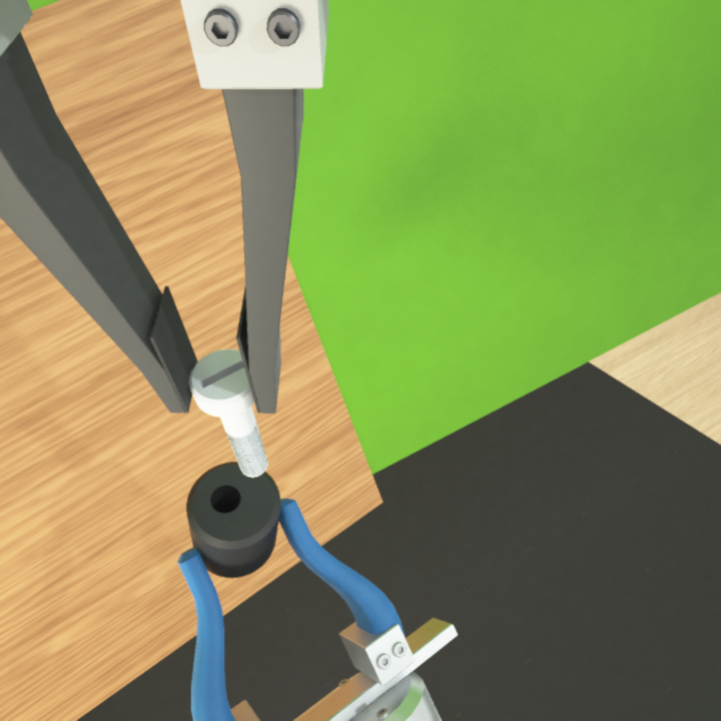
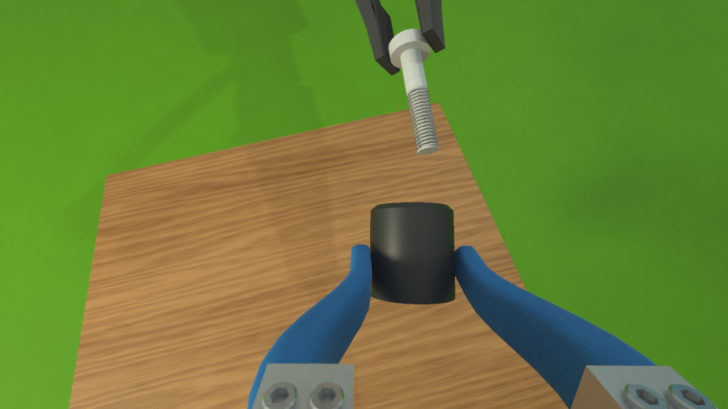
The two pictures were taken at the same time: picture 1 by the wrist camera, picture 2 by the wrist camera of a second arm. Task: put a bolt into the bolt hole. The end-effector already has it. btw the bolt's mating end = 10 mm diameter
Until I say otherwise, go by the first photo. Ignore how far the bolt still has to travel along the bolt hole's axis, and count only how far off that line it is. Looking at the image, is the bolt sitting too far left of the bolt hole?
No
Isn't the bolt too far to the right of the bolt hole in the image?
Yes
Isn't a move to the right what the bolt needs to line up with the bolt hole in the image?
No
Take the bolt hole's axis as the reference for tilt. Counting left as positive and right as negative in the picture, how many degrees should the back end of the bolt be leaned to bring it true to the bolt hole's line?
-9.8°
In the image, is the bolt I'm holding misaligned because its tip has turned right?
Yes
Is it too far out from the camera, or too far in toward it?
Too far out from the camera, 1.7 mm.
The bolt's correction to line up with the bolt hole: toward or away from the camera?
Toward
